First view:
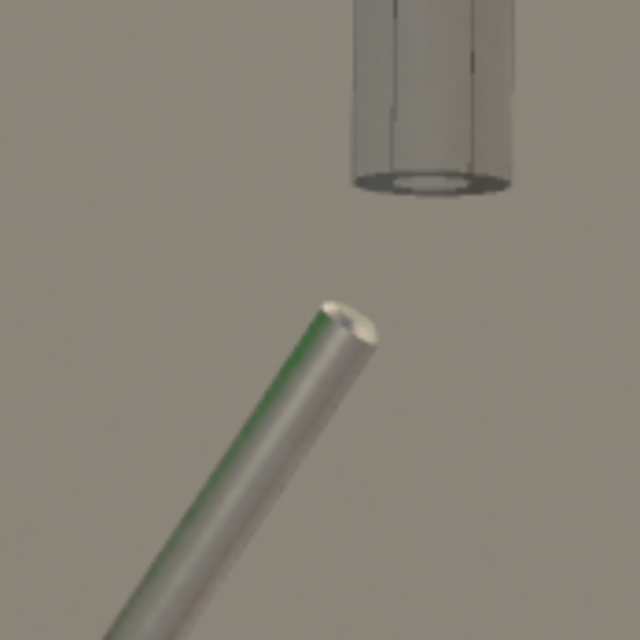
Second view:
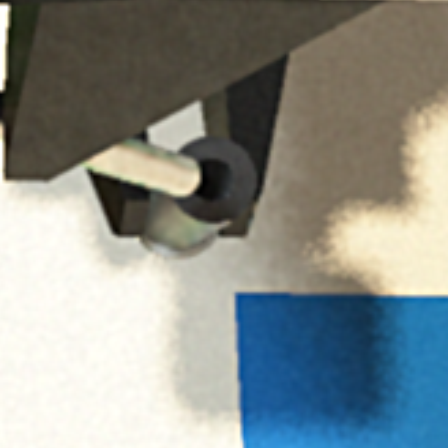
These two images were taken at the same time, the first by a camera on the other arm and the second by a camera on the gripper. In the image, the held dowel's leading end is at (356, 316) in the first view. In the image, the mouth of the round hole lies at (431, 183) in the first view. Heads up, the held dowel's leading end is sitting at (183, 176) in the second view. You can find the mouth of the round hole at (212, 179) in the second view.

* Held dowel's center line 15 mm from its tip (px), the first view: (245, 483)
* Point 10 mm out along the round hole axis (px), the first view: (429, 316)
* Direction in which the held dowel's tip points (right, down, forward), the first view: [0.55, -0.83, 0.03]
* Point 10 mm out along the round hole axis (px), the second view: (225, 168)
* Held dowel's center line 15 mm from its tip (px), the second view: (132, 159)
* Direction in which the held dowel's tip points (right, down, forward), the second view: [0.55, 0.18, 0.81]
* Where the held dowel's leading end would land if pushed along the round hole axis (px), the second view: (172, 187)
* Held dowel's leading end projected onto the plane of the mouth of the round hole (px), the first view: (358, 179)

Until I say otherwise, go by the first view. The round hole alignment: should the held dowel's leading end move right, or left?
Right

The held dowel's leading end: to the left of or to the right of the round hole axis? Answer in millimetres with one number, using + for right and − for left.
-5.5

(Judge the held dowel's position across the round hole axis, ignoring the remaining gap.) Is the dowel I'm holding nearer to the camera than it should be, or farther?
It's farther than it should be.

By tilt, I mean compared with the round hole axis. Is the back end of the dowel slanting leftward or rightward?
It slants leftward.

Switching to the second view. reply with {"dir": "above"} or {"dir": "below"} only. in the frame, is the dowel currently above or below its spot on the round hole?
{"dir": "below"}

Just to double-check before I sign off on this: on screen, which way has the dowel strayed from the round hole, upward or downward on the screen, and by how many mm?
Downward, 1.1 mm
